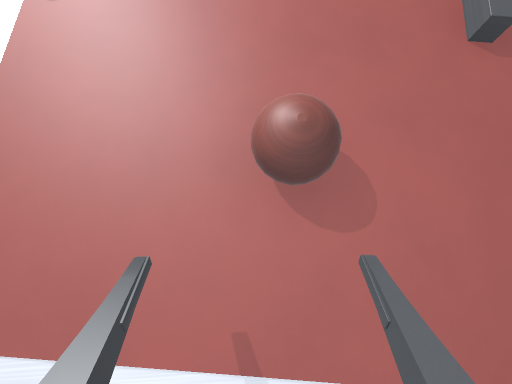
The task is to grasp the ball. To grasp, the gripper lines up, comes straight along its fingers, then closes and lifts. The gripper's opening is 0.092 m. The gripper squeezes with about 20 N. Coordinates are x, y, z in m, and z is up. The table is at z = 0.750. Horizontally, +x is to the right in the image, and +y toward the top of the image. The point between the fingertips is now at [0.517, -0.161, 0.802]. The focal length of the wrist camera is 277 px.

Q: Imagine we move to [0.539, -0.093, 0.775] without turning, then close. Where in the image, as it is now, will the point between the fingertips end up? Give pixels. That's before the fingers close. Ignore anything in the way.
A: [292, 143]

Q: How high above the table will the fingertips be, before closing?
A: 0.025 m

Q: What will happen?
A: It's held firmly, and lifts cleanly.
